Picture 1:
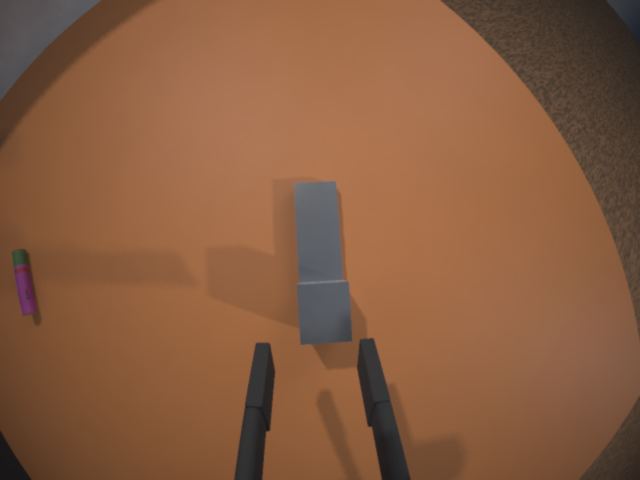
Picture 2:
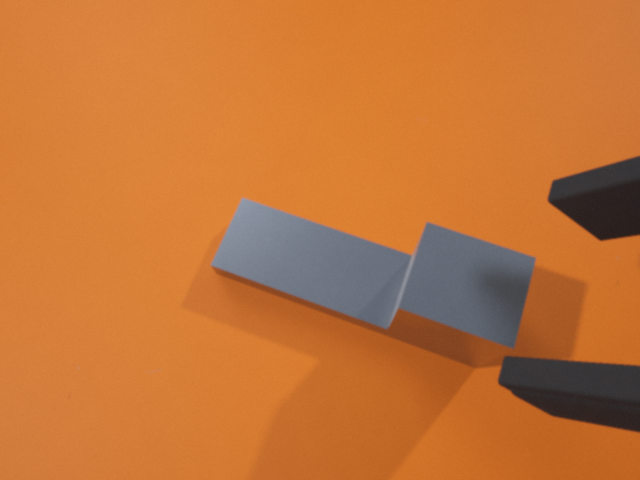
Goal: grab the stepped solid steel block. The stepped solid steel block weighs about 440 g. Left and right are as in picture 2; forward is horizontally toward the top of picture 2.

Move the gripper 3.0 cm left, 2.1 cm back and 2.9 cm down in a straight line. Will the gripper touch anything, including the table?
Yes.
